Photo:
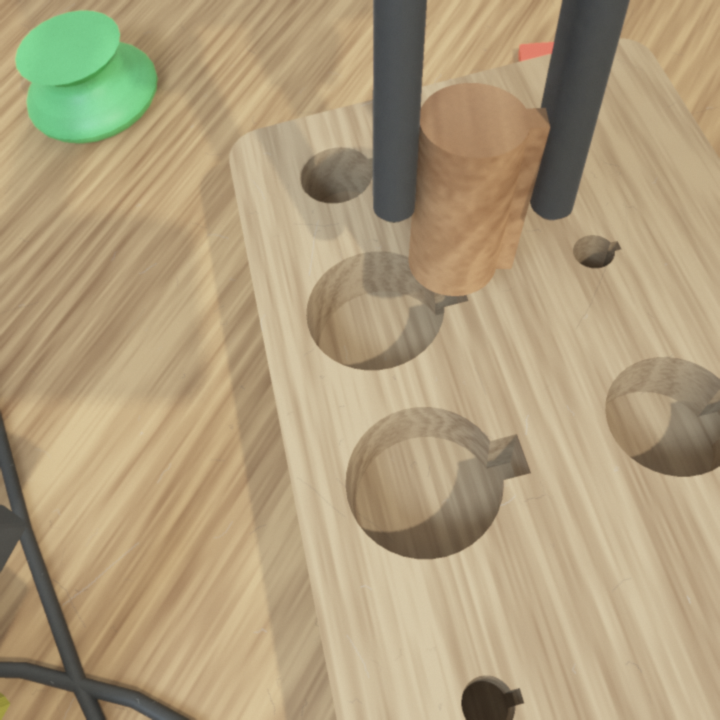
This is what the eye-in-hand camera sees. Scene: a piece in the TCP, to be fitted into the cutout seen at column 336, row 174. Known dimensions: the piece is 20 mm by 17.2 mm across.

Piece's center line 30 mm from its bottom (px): (471, 140)
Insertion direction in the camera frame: [0.11, 0.45, 0.88]
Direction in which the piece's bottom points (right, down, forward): [0.01, 0.52, 0.85]
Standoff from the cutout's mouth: 13.4 mm
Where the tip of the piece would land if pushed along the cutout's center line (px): (452, 296)
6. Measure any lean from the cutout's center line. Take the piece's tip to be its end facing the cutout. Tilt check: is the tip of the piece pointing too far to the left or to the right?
left
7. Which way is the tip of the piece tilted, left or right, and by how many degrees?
Left, 6 degrees
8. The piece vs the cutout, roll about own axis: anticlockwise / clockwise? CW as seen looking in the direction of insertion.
Clockwise
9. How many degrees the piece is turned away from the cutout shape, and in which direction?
12° clockwise
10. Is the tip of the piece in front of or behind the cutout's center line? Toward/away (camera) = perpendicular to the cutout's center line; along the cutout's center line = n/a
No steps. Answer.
In front
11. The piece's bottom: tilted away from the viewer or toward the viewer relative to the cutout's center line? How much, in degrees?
Toward, 4°
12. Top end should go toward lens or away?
toward
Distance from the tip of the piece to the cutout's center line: 44.5 mm
